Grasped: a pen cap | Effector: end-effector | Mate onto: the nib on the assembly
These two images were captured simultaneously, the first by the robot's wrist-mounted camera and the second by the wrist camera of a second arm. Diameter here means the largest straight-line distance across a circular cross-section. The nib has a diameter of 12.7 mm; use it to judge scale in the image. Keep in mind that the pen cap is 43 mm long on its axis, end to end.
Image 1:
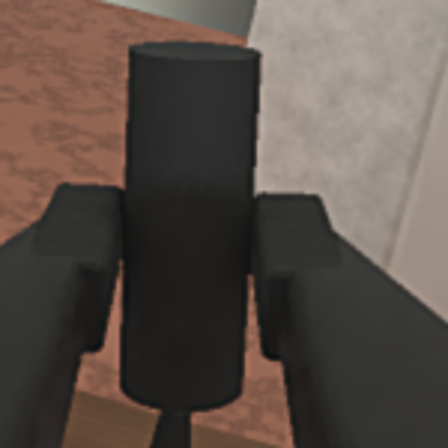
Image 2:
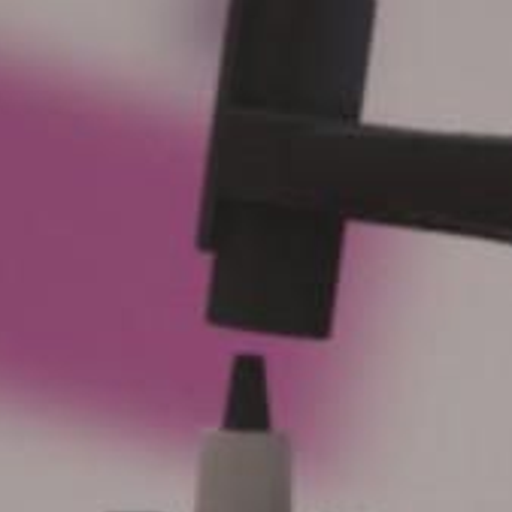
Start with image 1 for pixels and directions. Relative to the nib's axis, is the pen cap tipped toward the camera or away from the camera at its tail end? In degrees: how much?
toward, 7°
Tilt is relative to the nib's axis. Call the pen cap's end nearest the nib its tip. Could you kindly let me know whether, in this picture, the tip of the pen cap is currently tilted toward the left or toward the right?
The tip is tilted toward the right.
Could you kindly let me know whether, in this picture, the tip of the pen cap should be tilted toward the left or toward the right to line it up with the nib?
The tip should be tilted toward the left.
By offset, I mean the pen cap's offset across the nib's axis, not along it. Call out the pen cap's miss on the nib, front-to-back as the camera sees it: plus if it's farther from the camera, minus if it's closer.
-2.2 mm
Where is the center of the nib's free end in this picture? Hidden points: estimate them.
[177, 404]
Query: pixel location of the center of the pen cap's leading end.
[181, 387]
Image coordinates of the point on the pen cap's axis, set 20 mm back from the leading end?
[187, 238]
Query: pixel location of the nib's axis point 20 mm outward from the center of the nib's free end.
[199, 256]
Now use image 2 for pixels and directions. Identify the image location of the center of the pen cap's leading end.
[267, 330]
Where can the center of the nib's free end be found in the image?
[249, 354]
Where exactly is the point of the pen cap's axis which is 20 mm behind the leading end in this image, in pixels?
[289, 171]
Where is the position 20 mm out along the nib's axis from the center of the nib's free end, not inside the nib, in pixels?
[255, 196]
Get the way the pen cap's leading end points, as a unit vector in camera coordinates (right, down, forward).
[-0.14, 0.99, 0.10]
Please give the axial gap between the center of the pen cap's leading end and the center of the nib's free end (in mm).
3.1 mm
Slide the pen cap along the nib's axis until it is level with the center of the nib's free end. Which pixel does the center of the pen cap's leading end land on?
[266, 355]
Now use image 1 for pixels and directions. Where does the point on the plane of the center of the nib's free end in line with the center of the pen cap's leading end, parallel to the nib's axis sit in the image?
[177, 410]
